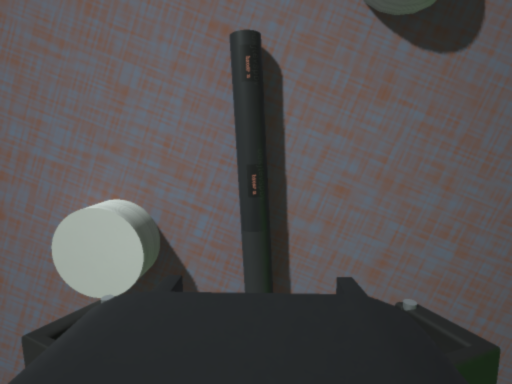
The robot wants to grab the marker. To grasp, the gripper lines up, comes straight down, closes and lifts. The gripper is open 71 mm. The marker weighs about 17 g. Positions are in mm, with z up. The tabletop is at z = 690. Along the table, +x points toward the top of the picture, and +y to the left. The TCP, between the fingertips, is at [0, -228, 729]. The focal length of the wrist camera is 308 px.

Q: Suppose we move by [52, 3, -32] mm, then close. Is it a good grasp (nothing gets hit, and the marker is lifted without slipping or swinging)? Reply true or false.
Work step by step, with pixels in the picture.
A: Open fingertips: [190, 168] and [321, 167]
Their height above the table: 7 mm
Way in: clear.
The fingers overlap it by 9 mm from their tips.
Width at the pads: 15 mm
Once gripped, the pads press on it head-on.
Weight: about 17 g
Center of mass: [252, 174], 4 mm horizontally from the middle of where it's gripped
The pads can hold that.
Answer: true

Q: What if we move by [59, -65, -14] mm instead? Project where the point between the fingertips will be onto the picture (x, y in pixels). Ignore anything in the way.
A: [399, 157]

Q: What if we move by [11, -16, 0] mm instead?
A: [294, 264]
